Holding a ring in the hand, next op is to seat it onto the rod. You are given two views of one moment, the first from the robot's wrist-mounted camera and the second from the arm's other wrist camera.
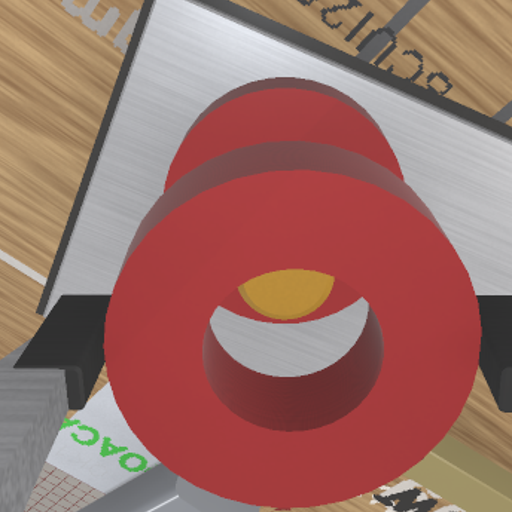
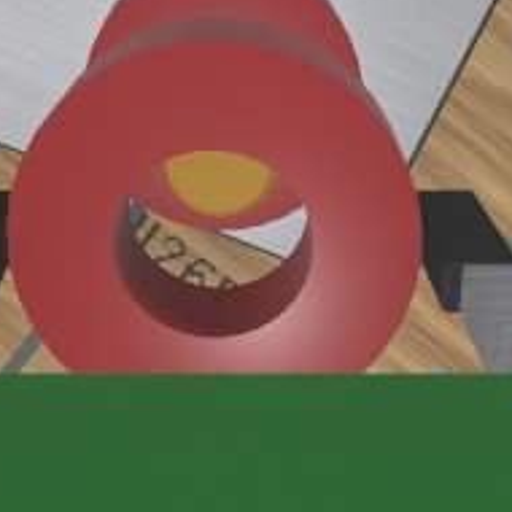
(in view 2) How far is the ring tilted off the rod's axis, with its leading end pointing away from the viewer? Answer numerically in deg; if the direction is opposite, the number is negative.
1.2
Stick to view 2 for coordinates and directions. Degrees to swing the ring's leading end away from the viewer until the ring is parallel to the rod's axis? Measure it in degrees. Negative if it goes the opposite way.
-1.2
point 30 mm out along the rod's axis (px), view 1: (285, 341)
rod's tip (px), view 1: (284, 276)
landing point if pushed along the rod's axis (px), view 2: (218, 170)
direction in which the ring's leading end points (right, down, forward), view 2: [0.05, -0.33, 0.94]
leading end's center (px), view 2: (218, 204)
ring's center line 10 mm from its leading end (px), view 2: (215, 226)
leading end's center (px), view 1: (288, 305)
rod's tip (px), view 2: (222, 166)
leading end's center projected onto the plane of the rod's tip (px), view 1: (287, 273)
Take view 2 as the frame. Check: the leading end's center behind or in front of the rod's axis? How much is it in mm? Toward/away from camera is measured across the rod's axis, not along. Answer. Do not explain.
0.7 mm behind
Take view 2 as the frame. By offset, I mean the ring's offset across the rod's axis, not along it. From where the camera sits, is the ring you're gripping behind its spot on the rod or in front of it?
Behind
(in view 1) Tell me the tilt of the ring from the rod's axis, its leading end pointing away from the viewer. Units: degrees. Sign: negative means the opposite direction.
-1.3
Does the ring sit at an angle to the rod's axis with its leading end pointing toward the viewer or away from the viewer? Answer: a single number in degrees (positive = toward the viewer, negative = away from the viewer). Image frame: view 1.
1.3
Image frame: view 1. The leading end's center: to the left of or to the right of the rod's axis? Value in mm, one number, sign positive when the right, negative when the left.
0.6
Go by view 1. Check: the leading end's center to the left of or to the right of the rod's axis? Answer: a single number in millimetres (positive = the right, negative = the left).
0.6
